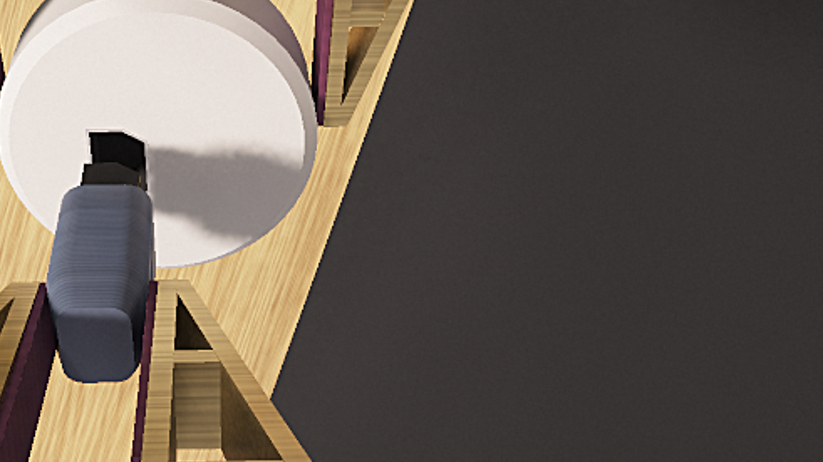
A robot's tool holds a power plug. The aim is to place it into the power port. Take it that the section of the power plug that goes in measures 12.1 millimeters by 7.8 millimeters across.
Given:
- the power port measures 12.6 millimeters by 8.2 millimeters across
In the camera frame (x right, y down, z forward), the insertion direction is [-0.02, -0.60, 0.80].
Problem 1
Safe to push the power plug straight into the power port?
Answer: Yes. It's lined up and straight, so push it straight in.
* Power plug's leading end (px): [114, 196]
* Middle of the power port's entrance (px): [119, 167]
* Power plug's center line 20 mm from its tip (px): [104, 282]
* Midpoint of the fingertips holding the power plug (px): [102, 316]
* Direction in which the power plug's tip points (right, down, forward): [-0.02, -0.60, 0.80]
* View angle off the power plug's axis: 34°
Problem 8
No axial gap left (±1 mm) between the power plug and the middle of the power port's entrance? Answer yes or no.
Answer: No
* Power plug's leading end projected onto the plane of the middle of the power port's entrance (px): [117, 167]
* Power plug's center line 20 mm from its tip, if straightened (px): [104, 282]
